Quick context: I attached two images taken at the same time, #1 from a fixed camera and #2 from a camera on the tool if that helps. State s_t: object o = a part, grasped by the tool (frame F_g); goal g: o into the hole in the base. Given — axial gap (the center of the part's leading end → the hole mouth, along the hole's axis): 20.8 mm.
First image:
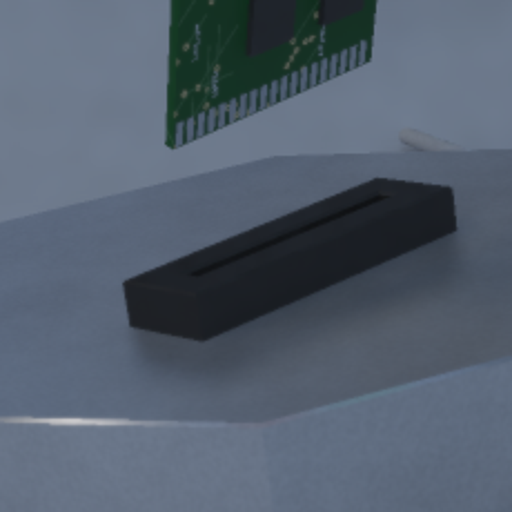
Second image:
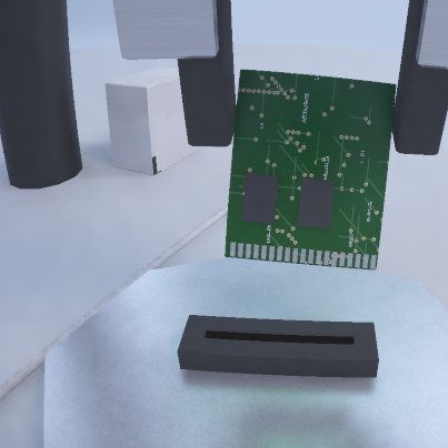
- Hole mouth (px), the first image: (291, 231)
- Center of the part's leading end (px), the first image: (270, 103)
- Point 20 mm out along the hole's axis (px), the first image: (273, 96)
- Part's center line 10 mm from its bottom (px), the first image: (275, 38)
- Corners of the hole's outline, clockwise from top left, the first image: (182, 272), (378, 191), (394, 193), (198, 275)
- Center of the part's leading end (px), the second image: (300, 263)
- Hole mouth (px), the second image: (278, 336)
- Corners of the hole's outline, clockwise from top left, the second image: (206, 329), (353, 335), (354, 343), (203, 336)
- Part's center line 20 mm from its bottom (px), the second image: (307, 185)
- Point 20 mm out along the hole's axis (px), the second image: (278, 276)
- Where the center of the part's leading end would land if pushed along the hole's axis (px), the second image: (299, 325)
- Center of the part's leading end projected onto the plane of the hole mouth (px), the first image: (290, 246)
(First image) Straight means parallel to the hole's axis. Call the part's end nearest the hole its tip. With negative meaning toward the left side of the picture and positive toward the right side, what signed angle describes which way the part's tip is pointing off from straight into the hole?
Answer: -11°
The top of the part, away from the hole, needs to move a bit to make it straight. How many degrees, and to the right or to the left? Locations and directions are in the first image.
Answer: 11° to the left
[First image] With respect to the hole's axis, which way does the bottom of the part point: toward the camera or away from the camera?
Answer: Away
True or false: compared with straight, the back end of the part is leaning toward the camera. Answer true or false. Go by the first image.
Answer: true
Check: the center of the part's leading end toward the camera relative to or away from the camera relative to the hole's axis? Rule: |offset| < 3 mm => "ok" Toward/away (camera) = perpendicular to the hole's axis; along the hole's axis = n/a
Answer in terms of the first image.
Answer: Toward
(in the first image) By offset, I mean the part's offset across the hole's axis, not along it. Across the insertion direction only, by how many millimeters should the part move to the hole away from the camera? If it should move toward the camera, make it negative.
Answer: +7.4 mm
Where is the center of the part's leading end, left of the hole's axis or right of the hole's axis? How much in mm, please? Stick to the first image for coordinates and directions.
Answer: Left, 0.5 mm
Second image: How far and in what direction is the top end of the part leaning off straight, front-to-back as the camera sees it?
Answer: 19° away from the camera
